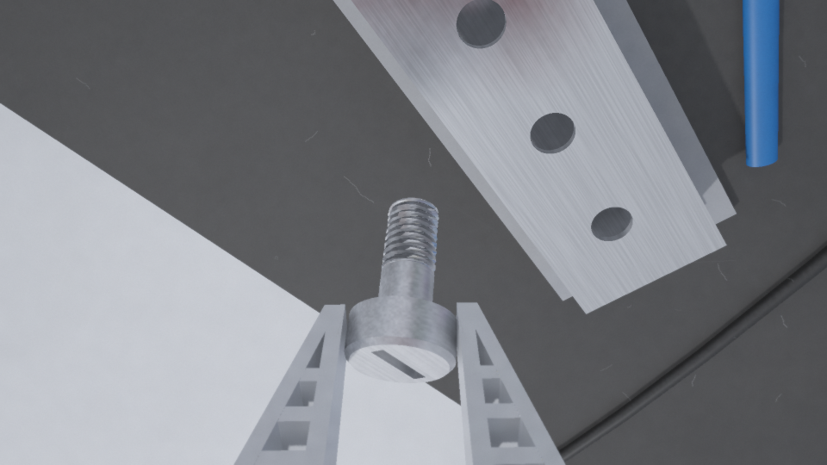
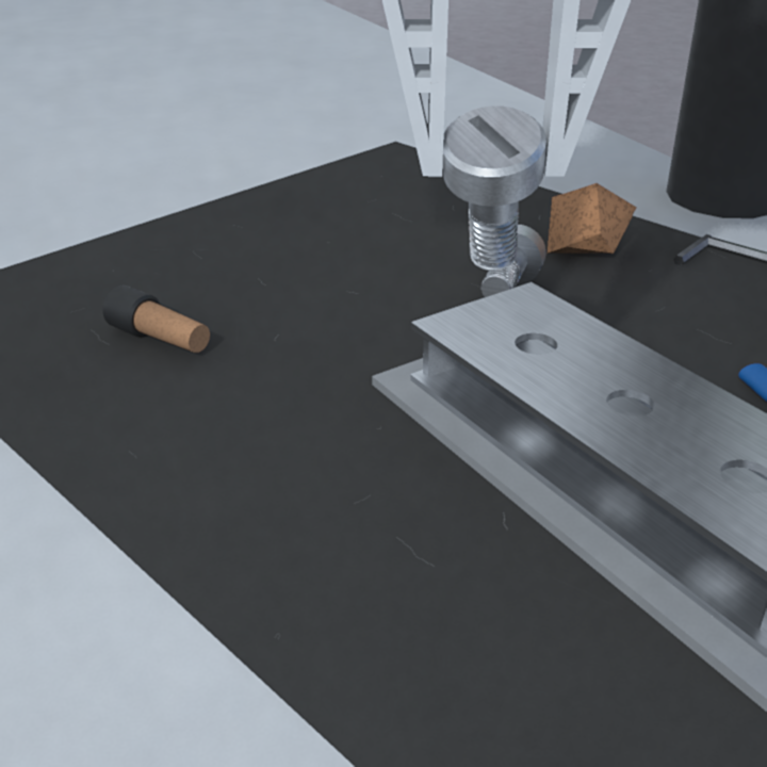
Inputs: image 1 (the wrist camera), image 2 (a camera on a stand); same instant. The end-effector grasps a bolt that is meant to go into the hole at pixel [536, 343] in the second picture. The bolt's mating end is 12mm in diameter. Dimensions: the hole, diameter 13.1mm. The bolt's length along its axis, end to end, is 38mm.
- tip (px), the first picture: [413, 211]
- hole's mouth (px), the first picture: [481, 24]
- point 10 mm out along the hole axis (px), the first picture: [484, 36]
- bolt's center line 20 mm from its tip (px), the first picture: [406, 287]
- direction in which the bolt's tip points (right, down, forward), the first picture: [0.08, -0.84, 0.54]
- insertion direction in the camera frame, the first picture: [-0.01, -0.57, 0.82]
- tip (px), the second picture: [493, 254]
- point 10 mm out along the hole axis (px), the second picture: [539, 314]
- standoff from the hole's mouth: 43 mm
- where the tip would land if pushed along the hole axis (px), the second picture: [483, 397]
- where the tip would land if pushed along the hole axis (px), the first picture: [412, 129]

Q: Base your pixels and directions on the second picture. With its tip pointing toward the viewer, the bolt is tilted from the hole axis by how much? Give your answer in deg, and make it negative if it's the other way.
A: -23

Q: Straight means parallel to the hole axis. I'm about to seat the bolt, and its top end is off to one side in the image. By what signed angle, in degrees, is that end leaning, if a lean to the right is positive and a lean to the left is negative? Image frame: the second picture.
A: -2°

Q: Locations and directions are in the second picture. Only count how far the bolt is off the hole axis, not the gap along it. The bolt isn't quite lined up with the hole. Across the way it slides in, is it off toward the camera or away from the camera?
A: toward

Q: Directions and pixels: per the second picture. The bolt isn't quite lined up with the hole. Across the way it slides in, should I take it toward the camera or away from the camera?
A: away
